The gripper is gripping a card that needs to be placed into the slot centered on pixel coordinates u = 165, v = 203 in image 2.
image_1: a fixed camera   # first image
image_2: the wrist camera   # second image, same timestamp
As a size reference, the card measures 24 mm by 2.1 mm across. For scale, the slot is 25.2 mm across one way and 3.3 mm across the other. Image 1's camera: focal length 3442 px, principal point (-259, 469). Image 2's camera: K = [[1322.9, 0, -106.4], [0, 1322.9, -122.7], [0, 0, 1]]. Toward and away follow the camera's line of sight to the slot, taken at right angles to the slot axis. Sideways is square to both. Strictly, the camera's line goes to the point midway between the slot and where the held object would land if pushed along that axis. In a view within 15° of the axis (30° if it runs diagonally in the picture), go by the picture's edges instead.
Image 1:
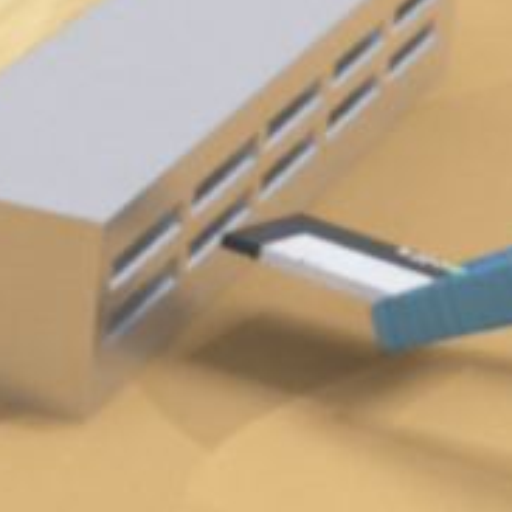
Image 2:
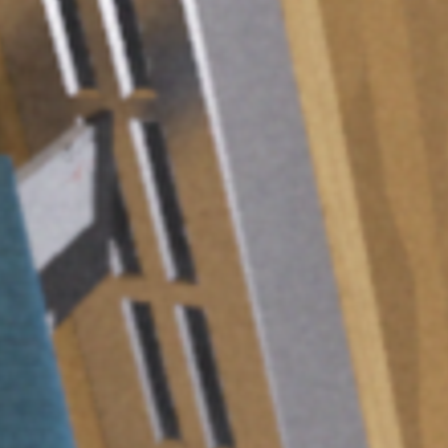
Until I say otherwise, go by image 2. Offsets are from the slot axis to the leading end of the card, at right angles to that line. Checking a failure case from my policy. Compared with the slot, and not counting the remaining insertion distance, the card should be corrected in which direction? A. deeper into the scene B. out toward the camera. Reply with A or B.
A
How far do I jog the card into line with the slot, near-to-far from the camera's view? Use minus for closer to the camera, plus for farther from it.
+3 mm
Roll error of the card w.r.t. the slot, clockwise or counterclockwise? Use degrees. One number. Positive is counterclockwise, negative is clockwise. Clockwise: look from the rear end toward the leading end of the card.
-10.2
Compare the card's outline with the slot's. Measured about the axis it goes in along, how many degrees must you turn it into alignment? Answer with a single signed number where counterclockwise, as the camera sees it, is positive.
+10.2 degrees
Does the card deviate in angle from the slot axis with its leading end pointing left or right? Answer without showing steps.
Right
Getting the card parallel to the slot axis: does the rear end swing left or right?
Right
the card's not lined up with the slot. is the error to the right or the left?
to the left
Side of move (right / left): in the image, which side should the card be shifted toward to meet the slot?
Right
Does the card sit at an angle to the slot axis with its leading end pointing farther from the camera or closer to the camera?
Farther
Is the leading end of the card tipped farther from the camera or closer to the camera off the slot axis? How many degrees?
Farther, 5.6°
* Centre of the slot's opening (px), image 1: (225, 173)
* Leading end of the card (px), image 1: (259, 228)
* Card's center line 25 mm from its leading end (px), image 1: (415, 283)
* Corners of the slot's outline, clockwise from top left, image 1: (195, 191), (256, 136), (254, 157), (193, 212)
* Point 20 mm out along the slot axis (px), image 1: (357, 201)
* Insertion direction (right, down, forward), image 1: [-0.88, -0.23, 0.41]
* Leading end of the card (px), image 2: (106, 190)
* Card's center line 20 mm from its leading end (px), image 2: (36, 253)
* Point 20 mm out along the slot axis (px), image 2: (116, 289)
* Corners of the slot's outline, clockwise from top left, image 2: (136, 125), (158, 125), (194, 280), (172, 278)
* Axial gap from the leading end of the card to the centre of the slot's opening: 8 mm
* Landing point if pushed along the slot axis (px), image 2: (127, 158)
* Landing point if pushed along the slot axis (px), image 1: (205, 217)
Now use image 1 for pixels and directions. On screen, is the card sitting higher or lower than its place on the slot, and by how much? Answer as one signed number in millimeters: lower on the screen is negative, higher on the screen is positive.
-7 mm
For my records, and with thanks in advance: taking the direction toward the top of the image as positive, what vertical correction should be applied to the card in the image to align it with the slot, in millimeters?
+7 mm
